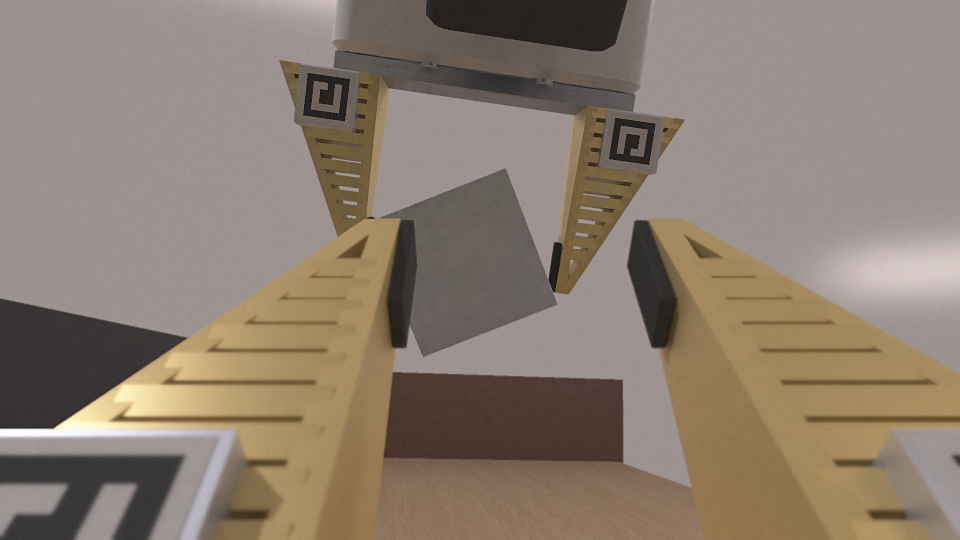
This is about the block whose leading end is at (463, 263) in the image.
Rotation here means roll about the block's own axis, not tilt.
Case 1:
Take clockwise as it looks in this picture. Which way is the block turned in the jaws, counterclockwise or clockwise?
Counterclockwise
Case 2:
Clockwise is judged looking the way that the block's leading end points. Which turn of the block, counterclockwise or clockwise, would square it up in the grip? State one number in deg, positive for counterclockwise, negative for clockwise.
29
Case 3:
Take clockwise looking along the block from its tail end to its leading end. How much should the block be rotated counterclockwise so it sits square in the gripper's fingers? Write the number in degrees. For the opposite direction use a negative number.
29
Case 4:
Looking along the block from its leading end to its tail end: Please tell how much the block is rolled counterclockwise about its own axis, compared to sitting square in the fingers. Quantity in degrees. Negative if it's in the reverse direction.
29
